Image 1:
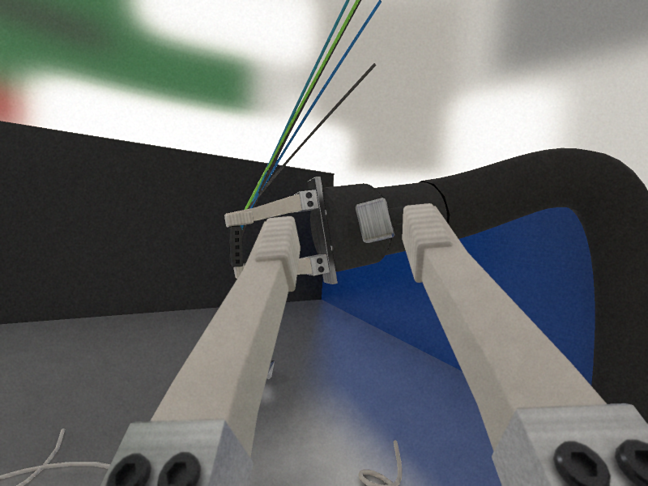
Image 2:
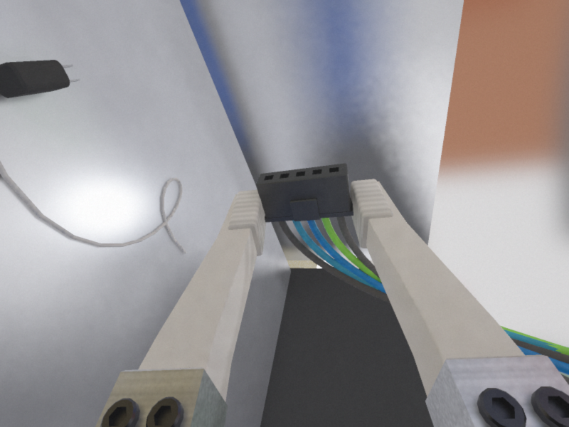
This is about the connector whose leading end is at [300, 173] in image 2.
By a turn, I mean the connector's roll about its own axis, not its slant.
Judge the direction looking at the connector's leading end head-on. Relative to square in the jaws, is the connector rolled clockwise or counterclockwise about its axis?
clockwise
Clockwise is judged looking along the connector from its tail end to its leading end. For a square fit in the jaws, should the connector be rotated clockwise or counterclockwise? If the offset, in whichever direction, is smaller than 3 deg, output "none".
clockwise
